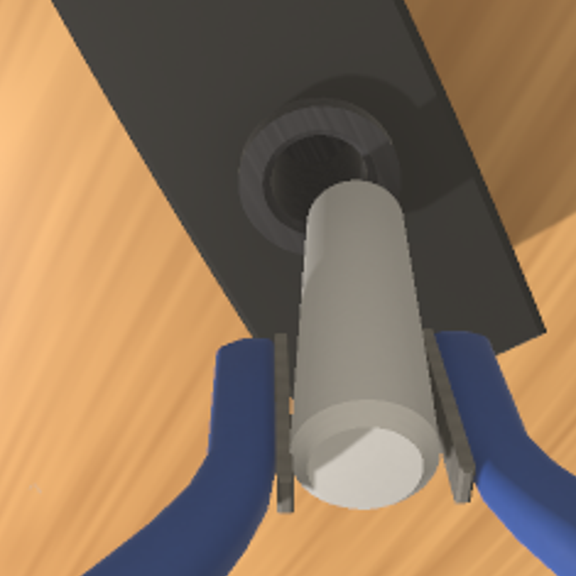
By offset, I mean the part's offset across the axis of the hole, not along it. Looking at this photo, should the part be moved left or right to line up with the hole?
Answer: It should be moved left.
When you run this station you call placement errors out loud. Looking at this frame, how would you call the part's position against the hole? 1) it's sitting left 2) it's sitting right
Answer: 2
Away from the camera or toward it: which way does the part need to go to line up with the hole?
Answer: toward
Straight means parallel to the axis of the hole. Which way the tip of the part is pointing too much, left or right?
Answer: It points too much to the right.
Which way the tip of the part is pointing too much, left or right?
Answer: It points too much to the right.
